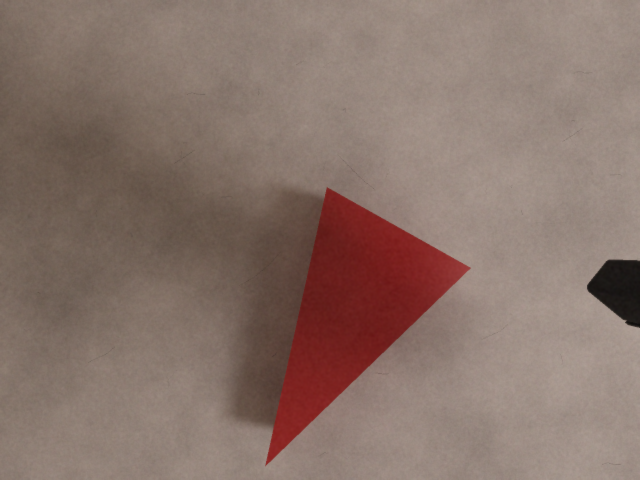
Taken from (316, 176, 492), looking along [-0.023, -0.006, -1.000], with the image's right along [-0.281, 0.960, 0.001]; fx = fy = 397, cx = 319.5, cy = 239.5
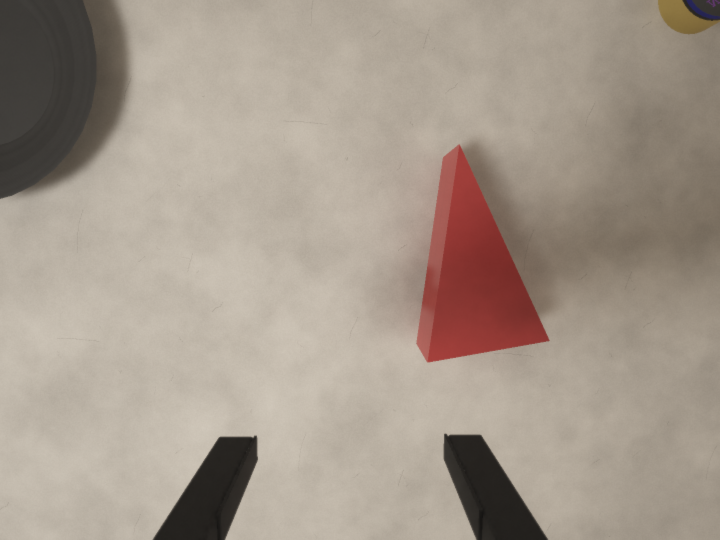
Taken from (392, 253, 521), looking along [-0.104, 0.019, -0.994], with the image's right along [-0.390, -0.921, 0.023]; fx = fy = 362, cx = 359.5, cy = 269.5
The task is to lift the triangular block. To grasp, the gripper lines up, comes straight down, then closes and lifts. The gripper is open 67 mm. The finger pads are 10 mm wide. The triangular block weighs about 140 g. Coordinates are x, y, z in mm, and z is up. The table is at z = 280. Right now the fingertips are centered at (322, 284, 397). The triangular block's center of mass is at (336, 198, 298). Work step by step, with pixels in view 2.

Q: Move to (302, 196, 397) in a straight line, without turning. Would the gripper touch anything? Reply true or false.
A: Path of the gripper's tip: (351, 446) to (594, 401)
Height above the table: 117 mm to 117 mm
Nothing is in the way.
Answer: false
